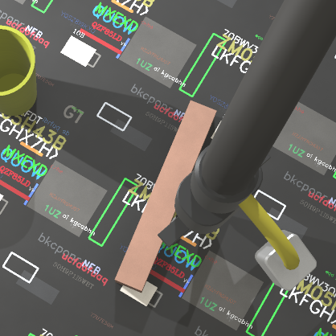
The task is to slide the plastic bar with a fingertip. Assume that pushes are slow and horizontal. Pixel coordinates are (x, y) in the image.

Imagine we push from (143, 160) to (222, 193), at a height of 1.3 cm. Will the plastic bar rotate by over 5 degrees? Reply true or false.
true
